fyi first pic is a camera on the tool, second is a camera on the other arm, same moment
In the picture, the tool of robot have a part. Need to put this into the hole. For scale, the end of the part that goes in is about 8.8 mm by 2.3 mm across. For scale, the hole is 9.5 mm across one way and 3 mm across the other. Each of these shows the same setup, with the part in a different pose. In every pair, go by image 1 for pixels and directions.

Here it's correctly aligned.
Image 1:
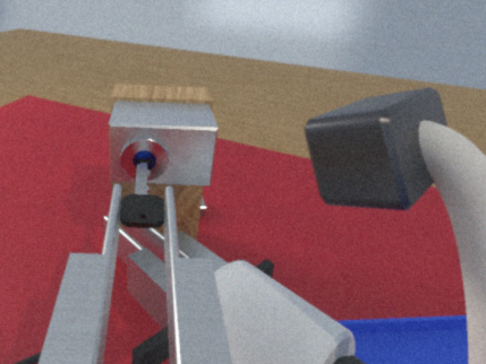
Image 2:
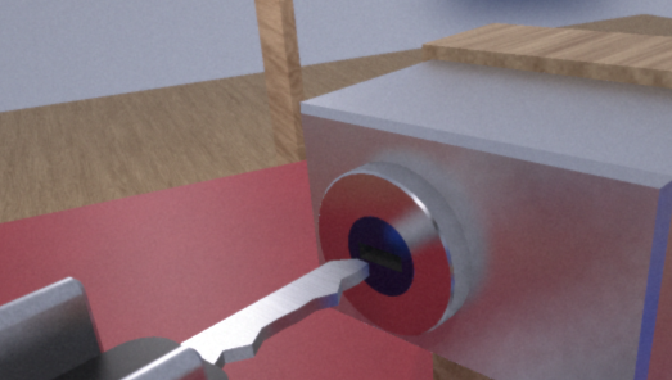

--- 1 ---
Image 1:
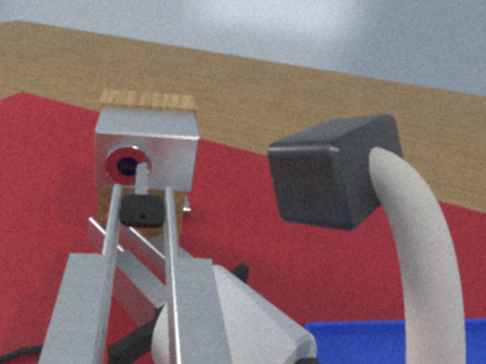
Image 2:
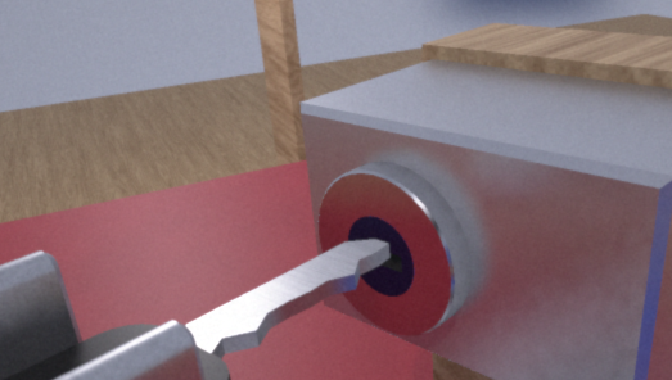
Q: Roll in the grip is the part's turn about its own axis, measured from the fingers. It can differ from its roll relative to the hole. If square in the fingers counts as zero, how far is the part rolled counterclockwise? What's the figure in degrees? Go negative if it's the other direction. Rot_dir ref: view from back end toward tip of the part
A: 0
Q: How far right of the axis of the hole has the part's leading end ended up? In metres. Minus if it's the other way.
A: 0.0100
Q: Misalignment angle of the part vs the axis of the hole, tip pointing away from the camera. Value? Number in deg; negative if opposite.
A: 1

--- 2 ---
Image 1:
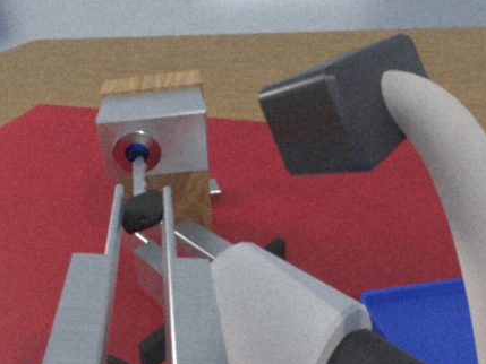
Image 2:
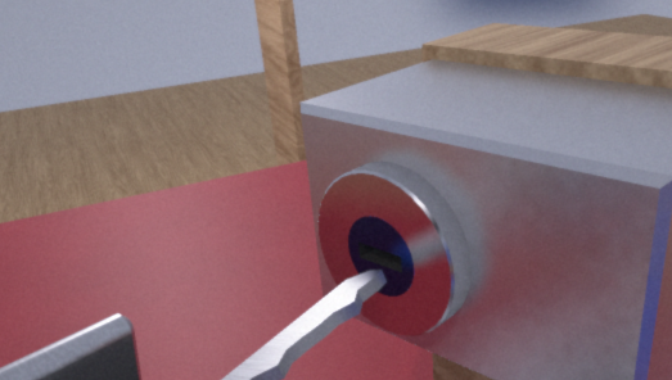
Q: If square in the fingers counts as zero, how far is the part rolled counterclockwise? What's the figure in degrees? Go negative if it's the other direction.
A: 28
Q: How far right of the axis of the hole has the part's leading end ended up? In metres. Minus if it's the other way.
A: 0.0025
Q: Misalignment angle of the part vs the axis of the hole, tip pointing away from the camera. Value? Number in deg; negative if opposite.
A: -5

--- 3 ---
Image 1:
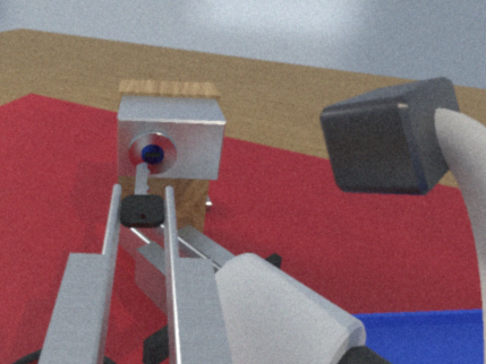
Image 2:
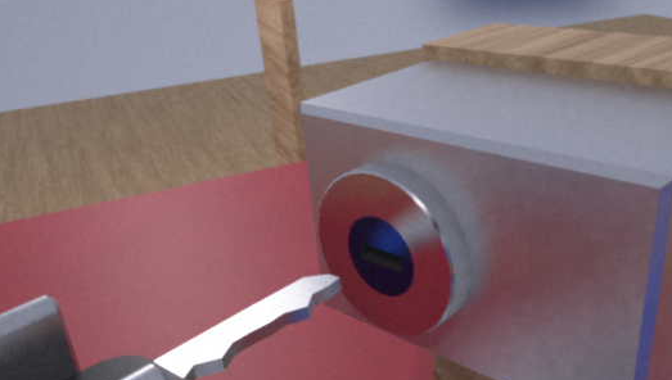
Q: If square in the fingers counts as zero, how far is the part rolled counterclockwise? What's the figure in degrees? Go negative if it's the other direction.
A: 4
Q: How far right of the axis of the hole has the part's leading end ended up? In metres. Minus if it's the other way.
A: -0.0050
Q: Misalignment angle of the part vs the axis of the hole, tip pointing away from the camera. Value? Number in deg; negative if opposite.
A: 0

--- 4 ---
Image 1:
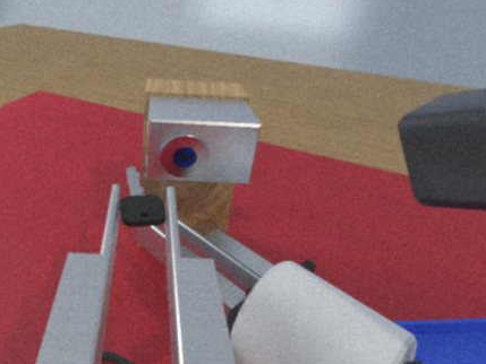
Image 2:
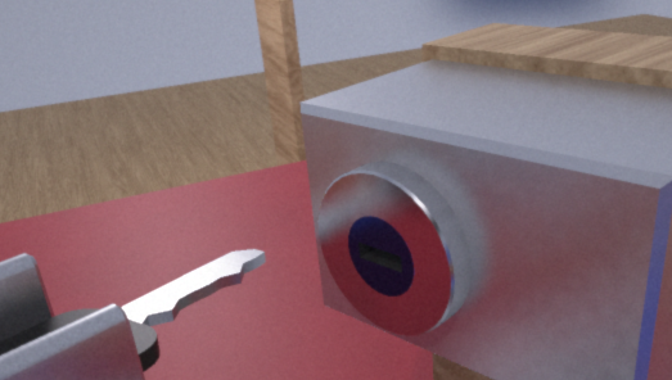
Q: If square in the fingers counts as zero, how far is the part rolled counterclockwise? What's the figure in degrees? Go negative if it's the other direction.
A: 0
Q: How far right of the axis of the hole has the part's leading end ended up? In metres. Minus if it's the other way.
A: -0.0318
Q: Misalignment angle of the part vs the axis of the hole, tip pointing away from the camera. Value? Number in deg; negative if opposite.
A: 4

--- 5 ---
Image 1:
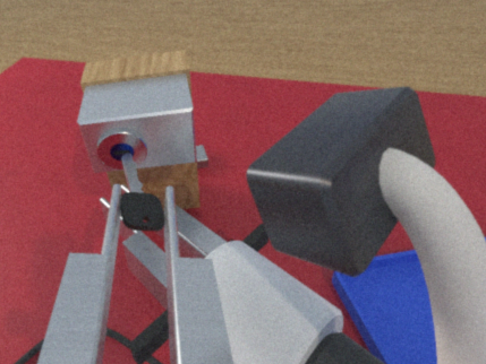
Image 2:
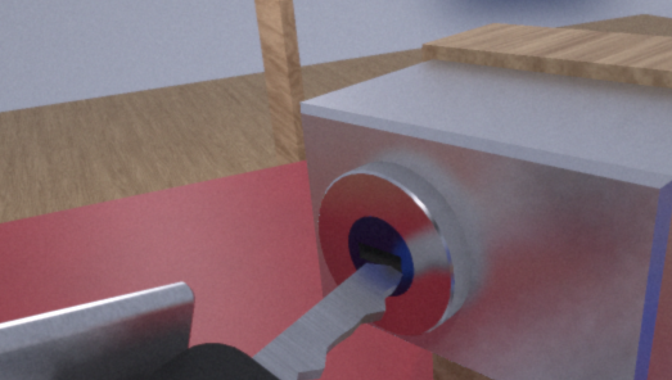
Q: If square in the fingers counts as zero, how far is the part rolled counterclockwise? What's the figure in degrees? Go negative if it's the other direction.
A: -16
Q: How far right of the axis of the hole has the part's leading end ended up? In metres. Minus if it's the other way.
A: 0.0038
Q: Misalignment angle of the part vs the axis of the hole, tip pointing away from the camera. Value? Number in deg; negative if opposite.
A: 3
